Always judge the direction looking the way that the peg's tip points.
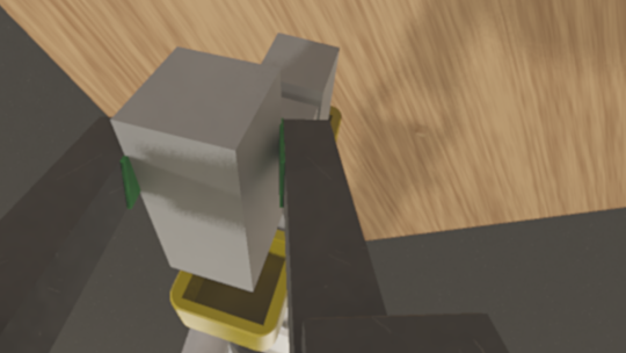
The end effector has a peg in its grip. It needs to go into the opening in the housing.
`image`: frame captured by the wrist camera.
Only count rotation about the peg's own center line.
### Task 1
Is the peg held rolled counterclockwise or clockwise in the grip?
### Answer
clockwise
